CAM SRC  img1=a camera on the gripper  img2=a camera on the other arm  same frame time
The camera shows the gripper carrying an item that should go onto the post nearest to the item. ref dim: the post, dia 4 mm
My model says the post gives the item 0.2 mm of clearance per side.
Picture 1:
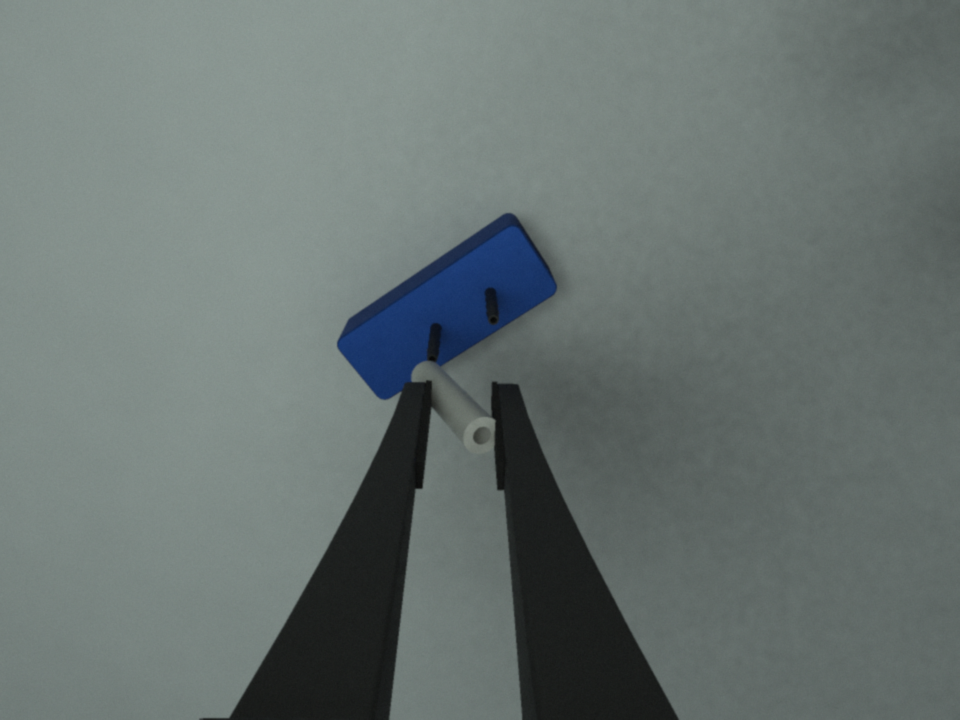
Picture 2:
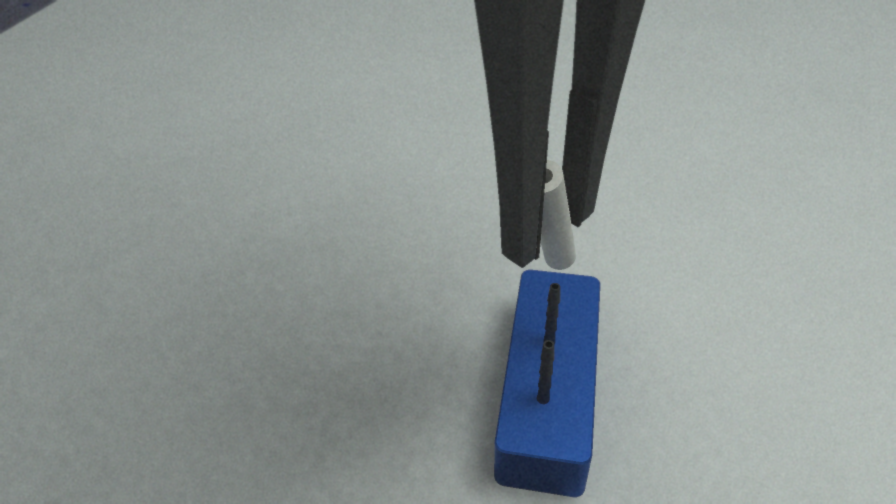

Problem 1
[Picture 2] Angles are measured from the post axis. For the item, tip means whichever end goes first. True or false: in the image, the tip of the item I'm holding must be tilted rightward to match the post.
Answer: False
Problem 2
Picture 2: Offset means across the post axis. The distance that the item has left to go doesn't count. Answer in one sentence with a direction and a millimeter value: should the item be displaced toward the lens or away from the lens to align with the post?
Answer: It should be displaced 0.9 mm toward the lens.
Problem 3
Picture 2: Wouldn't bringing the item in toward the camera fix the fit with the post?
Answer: Yes
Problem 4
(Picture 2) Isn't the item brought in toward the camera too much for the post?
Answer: No
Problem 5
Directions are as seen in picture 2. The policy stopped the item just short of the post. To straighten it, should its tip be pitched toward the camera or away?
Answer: Its tip should be pitched toward the camera.
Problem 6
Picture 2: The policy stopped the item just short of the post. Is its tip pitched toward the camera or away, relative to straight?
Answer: Its tip is pitched away from the camera.
